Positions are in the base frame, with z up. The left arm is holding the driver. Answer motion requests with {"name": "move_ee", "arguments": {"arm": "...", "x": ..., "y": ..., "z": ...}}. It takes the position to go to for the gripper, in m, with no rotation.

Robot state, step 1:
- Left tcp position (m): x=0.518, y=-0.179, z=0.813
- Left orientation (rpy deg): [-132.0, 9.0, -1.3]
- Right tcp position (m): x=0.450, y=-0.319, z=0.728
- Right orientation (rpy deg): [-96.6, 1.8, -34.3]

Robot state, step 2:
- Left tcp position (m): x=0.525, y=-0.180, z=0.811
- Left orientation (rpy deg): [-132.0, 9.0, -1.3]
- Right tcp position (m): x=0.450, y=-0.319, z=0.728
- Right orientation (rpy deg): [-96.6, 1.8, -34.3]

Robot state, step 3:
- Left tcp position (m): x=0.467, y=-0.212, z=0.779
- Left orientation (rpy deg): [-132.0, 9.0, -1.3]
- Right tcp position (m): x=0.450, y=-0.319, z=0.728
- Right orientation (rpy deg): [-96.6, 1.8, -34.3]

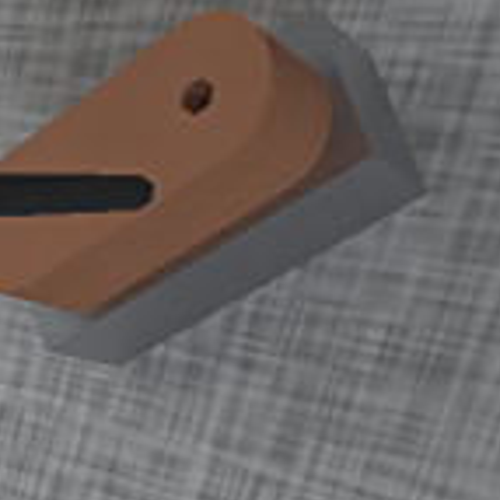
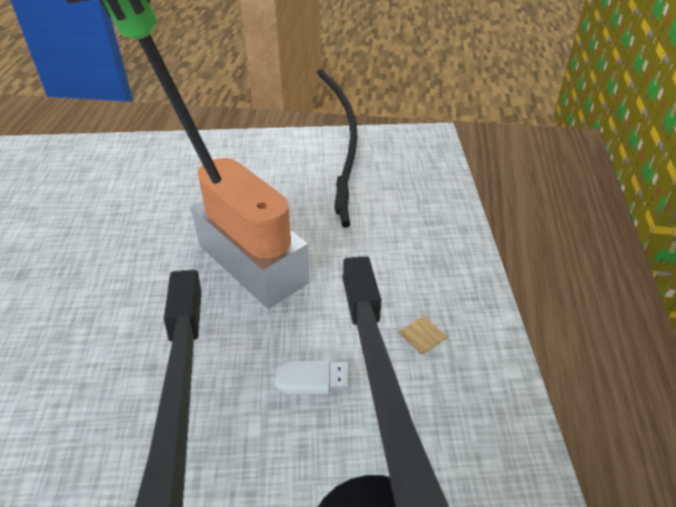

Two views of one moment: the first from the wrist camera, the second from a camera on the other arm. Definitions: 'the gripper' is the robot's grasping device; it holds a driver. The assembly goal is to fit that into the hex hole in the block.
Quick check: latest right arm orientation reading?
[-96.6, 1.8, -34.3]
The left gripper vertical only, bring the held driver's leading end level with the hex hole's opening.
{"name": "move_ee", "arguments": {"arm": "left", "x": 0.467, "y": -0.212, "z": 0.756}}
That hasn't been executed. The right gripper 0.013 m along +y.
{"name": "move_ee", "arguments": {"arm": "right", "x": 0.450, "y": -0.306, "z": 0.728}}
